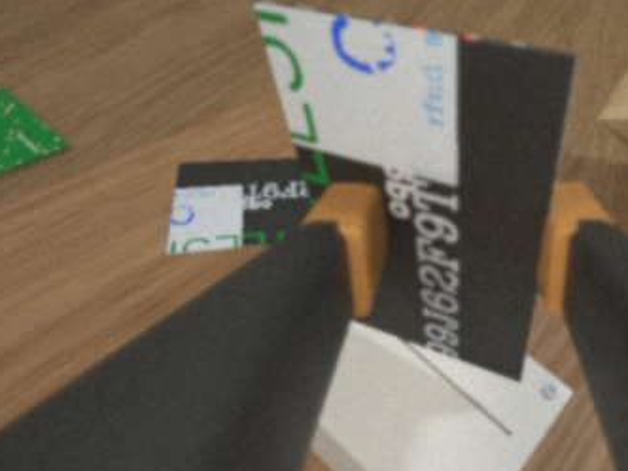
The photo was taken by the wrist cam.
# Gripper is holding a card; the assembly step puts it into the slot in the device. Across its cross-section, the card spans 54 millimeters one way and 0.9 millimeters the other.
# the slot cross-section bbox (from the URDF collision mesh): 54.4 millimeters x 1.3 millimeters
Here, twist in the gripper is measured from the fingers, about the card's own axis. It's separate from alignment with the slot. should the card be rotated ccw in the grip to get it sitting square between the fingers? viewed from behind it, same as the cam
yes
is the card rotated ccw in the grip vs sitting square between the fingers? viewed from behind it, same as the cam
no
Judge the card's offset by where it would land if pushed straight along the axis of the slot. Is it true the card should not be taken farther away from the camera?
Yes
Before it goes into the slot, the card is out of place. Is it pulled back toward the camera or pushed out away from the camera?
Pushed out
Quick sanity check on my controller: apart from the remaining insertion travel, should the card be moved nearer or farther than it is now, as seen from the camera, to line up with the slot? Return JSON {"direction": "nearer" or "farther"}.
{"direction": "nearer"}
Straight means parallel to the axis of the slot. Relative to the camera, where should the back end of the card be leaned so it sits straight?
Toward the camera
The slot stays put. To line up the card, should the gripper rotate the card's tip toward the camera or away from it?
Rotate the tip 4° away from the camera.
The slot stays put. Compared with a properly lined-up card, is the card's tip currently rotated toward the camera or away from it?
The tip is rotated 4° toward the camera.
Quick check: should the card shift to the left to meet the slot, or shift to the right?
It should shift to the right.
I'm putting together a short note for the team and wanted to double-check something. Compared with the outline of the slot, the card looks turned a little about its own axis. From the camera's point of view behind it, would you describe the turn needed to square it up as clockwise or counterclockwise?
Clockwise
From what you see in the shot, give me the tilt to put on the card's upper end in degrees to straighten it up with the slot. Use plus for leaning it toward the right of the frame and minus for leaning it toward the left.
10°
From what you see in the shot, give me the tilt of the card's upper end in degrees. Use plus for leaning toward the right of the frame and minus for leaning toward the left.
-10°
